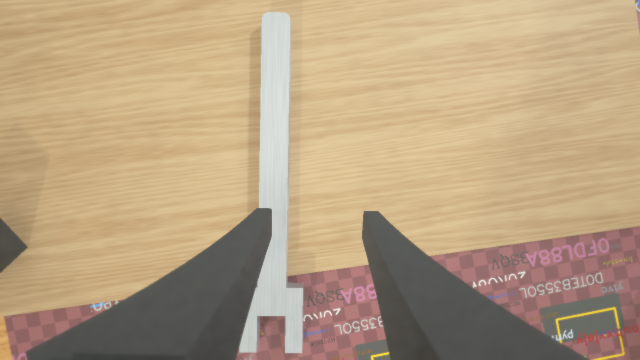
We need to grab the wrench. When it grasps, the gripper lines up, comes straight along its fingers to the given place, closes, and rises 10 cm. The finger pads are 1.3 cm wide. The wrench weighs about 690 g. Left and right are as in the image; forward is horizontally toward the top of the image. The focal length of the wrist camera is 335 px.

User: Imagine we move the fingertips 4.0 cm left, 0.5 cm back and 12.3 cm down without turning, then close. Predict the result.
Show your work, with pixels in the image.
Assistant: Open fingertips: (242, 207) and (291, 209)
Their height above the table: 0.9 cm
Way in: clear.
The fingers overlap it by 0.6 cm from their tips.
Width at the pads: 2.2 cm
Once gripped, the pads press on it head-on.
Weight: about 690 g
Center of mass: (274, 197)
The pads can hold that.
Answer: It's held firmly, and lifts cleanly.

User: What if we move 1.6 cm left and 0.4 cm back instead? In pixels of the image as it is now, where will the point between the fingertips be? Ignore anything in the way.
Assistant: (279, 232)

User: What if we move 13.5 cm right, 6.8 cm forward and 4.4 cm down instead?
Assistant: (556, 92)

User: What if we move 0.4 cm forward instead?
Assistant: (317, 213)

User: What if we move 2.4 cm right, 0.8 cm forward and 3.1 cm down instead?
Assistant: (363, 199)

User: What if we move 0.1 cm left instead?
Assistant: (314, 222)

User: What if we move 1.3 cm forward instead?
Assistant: (317, 192)

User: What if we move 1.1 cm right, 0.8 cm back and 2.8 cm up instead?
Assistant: (347, 257)
